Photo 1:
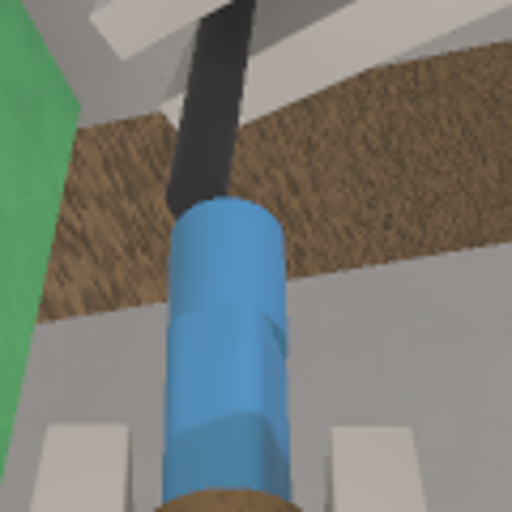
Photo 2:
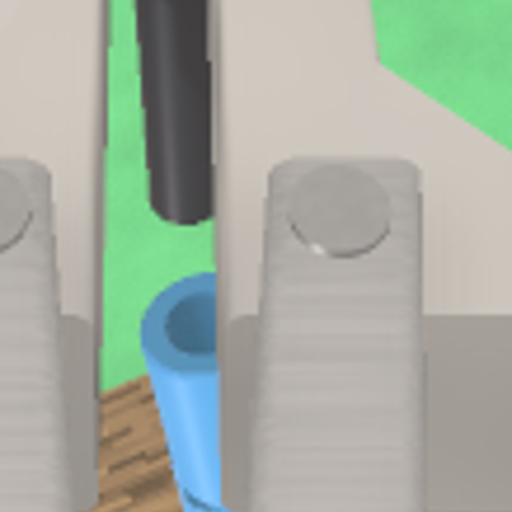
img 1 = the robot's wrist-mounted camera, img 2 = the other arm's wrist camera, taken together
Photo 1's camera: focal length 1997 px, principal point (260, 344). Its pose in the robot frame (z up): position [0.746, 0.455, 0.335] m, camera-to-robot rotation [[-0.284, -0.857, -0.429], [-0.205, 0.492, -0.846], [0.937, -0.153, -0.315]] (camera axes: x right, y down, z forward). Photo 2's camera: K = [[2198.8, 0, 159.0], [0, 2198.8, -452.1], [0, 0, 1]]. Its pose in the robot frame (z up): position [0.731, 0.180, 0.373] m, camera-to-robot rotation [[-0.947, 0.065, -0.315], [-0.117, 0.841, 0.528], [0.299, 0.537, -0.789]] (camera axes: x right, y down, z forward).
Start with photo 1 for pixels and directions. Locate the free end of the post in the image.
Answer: (196, 199)

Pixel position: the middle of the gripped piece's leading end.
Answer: (227, 240)

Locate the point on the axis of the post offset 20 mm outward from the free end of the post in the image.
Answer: (174, 331)

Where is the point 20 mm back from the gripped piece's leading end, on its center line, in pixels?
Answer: (227, 405)

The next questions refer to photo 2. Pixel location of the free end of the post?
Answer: (187, 195)

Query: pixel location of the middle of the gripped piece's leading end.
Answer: (205, 322)

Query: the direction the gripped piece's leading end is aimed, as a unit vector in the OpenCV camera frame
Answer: [-0.18, -0.86, -0.47]

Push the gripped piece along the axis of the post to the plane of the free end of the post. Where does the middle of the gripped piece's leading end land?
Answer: (200, 234)

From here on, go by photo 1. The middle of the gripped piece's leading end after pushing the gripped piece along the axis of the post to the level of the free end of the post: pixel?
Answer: (234, 187)

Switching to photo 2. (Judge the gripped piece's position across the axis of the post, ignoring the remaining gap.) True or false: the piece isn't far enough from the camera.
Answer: True

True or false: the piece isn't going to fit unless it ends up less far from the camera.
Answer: False

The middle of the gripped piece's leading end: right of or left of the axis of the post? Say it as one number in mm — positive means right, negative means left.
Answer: 1

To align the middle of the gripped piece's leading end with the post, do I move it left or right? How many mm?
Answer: 1 mm left

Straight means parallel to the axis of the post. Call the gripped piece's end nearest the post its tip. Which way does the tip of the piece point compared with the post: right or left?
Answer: Left
